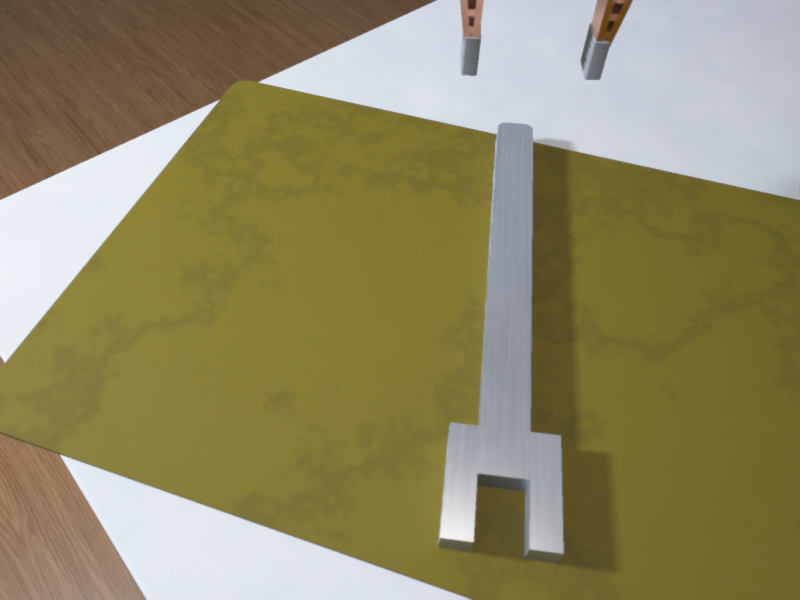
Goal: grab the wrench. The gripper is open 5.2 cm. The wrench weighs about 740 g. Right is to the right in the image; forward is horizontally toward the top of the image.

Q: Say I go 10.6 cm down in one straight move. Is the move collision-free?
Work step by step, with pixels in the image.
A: Path of the gripper's tip: (529, 68) to (501, 218)
Height above the table: 9.6 cm to -0.9 cm
After 9.7 cm, a finger hits the table at (558, 219).
Answer: No.
